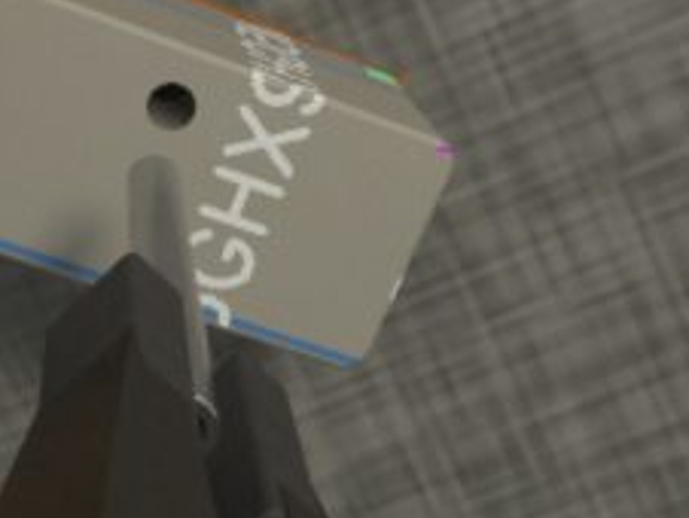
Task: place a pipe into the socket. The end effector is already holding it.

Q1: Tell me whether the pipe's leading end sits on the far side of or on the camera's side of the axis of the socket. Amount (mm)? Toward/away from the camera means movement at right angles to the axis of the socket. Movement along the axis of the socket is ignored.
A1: Far side, 3.7 mm

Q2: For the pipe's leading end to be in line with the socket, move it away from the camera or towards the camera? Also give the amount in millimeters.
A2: Towards, 3.7 mm

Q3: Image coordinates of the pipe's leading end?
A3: (153, 181)

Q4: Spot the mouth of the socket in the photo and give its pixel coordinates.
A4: (171, 106)

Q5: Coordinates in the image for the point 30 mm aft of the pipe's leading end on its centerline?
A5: (160, 252)

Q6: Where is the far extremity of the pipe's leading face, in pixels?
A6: (157, 206)

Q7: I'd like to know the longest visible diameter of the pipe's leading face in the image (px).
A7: 54 px

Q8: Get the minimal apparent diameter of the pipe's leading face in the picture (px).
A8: 51 px

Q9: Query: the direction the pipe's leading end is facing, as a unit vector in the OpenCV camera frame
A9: [-0.10, -0.27, 0.96]

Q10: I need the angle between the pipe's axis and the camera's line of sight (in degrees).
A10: 18.3 deg

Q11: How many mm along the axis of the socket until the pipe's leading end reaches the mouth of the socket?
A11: 27.3 mm

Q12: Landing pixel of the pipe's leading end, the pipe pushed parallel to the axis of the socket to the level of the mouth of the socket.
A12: (148, 130)

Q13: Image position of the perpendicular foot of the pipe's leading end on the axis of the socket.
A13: (179, 154)

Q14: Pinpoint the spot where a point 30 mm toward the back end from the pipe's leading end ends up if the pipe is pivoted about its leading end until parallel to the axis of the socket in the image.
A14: (160, 252)
